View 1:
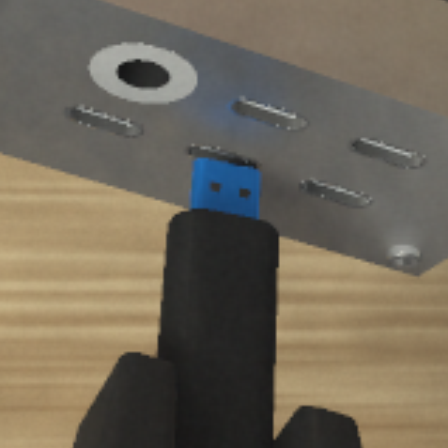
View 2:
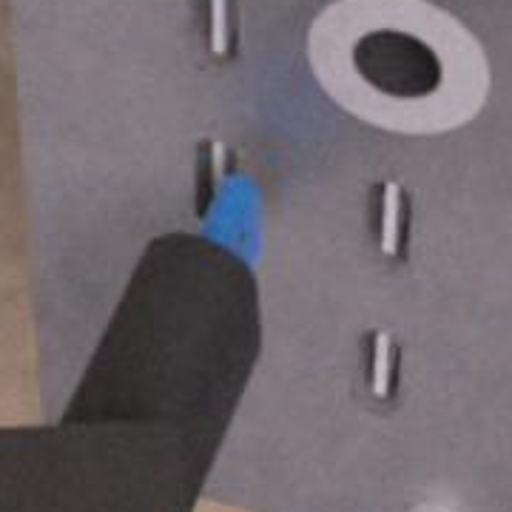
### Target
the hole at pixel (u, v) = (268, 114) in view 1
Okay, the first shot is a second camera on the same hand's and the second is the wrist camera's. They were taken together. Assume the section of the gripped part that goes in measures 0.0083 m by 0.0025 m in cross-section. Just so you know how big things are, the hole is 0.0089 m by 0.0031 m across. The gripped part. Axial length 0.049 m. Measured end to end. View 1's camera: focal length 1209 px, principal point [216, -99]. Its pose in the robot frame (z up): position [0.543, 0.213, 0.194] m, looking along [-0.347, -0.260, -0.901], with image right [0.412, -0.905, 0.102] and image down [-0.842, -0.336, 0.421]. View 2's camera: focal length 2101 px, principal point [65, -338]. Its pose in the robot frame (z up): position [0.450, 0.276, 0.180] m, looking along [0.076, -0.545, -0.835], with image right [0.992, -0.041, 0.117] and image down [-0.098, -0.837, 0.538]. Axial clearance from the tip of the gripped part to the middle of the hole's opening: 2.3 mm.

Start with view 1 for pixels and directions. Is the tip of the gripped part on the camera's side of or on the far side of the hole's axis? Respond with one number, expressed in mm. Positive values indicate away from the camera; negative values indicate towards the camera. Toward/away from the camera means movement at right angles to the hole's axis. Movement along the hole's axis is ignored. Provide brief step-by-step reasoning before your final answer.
View 1: tip at [227, 166], hole at [268, 114]
View 2: tip at [243, 213], hole at [387, 227]
Let g be the gap along the axis, d the offset away from view 1's camera, and s the offset to the right in view 1
s ≈ -4.2 mm
In view 1 it looks 6.3 mm out along the axis: 0.86 g + 0.5 d + 0.01 s = 6.3
In view 2 it looks -9.5 mm across the axis (right is positive): -0.84 d + 0.54 s = -9.5
Solving: g = 2.4 mm, d = 8.6 mm
=> 8.6
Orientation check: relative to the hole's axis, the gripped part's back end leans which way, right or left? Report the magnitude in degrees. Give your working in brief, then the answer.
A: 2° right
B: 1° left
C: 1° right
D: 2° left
Tip at [227, 166]
30 mm back along its center line: [211, 444]
If it were straight, that would be at [199, 436]
The difference has a component of 12.7 px right
At about 9.93 px/mm, that's 12.7 / 9.93 = 1.3 mm
Its back end leans asin(1.3 / 30) = 2° that way, so its tip points left
=> A
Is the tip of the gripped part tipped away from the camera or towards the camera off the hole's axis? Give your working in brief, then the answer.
Tip at [227, 166]
30 mm back along its center line: [211, 444]
If it were straight, that would be at [199, 436]
The difference has a component of 8.0 px away from the camera
At about 2.98 px/mm, that's 8.0 / 2.98 = 2.7 mm
Its back end leans asin(2.7 / 30) = 5° that way, so its tip points towards the camera
=> Towards
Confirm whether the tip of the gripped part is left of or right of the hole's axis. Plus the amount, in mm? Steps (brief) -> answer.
Tip at [227, 166], hole at [268, 114]
Gap along the axis ≈ 2.3 mm
Pushed straight in, it lands at [229, 148]
Its miss has a component of 36.5 px left
Scale that way ≈ 8.76 px/mm
Offset = 36.5 / 8.76 = 4.2 mm
=> Left, 4.2 mm
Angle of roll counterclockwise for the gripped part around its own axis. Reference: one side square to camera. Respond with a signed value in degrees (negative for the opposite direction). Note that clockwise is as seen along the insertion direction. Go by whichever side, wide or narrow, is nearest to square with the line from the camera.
-21
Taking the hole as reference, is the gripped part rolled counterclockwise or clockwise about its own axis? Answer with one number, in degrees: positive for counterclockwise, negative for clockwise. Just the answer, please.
2
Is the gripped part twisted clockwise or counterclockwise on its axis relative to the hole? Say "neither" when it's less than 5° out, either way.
neither
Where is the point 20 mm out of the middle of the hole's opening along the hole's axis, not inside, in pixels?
[254, 288]
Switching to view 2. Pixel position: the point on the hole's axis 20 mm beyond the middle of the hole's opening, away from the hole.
[310, 468]
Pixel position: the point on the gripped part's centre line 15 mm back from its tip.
[161, 392]
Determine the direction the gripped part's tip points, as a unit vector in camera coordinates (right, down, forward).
[0.41, -0.57, 0.71]
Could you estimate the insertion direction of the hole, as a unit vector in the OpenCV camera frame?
[0.35, -0.52, 0.78]
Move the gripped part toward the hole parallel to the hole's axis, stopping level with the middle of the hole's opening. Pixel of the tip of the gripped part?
[252, 189]
